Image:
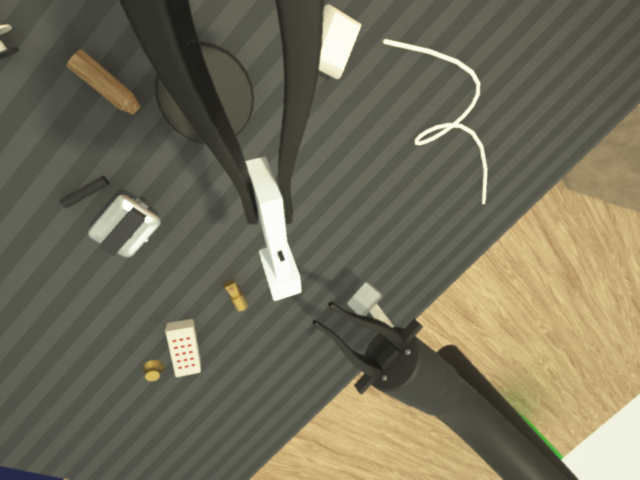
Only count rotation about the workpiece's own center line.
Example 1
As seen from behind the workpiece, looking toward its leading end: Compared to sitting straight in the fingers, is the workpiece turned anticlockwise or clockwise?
Anticlockwise
